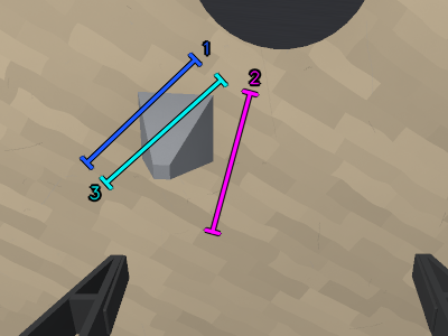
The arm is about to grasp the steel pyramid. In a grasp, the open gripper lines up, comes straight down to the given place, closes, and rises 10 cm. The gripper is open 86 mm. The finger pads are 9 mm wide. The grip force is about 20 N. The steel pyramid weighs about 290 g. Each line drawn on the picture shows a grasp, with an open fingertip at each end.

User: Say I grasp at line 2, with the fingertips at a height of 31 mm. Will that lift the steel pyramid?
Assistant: No
